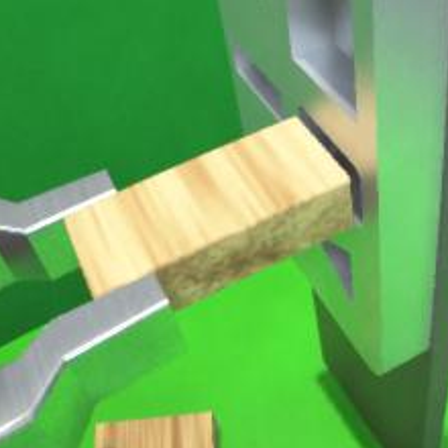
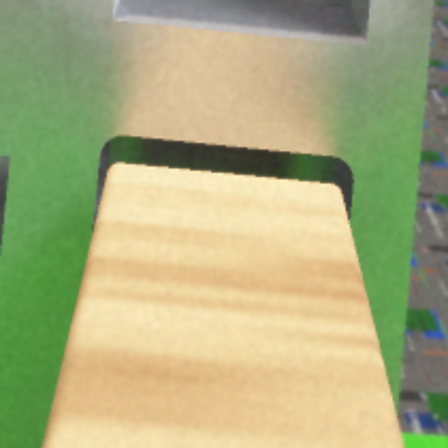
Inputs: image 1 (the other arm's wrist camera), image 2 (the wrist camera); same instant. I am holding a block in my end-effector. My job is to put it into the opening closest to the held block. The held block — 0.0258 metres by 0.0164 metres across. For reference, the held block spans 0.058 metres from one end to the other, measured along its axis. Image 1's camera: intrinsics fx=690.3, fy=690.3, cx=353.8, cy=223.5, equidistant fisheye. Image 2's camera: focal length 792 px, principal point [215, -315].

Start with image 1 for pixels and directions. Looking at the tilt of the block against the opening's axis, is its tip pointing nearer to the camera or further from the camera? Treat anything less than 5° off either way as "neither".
neither
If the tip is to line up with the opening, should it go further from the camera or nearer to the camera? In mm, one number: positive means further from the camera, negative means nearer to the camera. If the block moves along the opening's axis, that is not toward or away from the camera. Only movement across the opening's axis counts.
-1
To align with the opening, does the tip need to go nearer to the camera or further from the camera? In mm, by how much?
nearer, 1 mm
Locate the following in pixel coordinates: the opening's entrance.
[329, 166]
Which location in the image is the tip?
[324, 170]
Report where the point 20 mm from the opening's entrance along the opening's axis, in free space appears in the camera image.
[251, 200]
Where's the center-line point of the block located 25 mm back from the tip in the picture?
[226, 214]
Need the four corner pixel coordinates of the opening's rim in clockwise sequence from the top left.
[297, 102], [360, 172], [363, 232], [305, 161]
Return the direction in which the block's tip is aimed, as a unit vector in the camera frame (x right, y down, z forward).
[0.86, -0.41, 0.31]
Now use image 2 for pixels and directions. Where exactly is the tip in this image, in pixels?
[218, 247]
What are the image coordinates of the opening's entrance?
[220, 231]
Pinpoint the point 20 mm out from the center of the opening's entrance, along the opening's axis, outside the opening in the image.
[220, 387]
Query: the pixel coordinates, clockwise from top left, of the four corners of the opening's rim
[102, 133], [355, 158], [340, 331], [85, 305]
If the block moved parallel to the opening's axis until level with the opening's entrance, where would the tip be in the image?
[218, 238]
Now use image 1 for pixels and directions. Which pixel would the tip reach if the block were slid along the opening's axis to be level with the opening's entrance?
[329, 168]
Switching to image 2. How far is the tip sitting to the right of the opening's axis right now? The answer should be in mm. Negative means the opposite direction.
0
